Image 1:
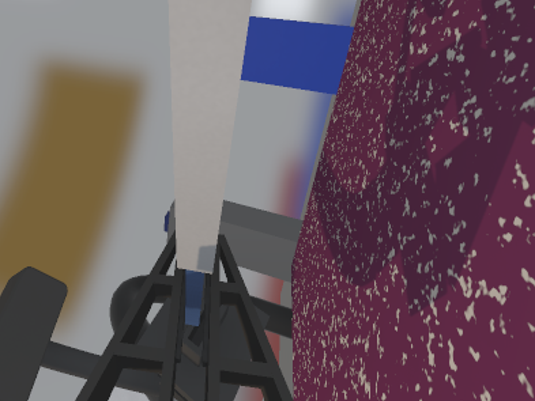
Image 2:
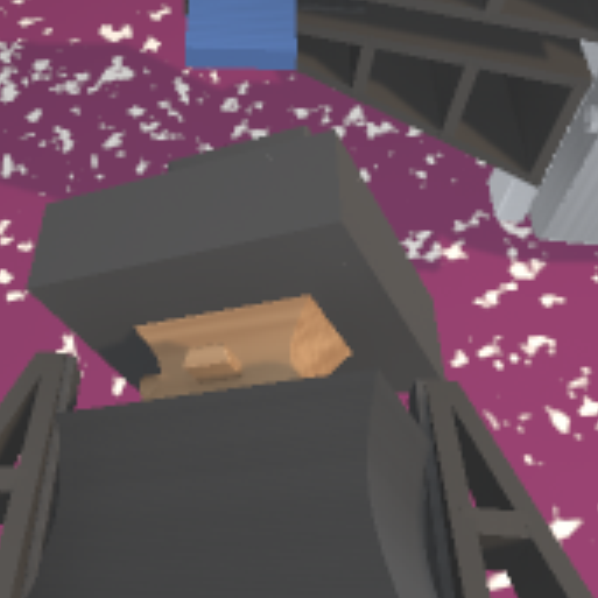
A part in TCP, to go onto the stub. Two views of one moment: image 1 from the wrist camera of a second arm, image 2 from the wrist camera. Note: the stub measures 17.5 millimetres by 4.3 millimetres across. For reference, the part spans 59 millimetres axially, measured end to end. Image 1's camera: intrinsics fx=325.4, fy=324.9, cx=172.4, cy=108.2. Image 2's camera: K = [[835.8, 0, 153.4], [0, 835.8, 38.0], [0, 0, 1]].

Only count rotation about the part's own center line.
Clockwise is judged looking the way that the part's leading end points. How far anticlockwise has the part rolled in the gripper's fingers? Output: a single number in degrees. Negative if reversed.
25
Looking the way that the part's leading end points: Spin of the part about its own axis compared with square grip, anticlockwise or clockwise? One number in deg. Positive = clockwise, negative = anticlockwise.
-25
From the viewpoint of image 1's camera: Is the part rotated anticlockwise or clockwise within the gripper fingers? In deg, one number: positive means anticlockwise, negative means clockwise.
-25
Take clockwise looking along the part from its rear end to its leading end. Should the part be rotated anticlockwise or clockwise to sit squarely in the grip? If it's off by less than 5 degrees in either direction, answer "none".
Clockwise
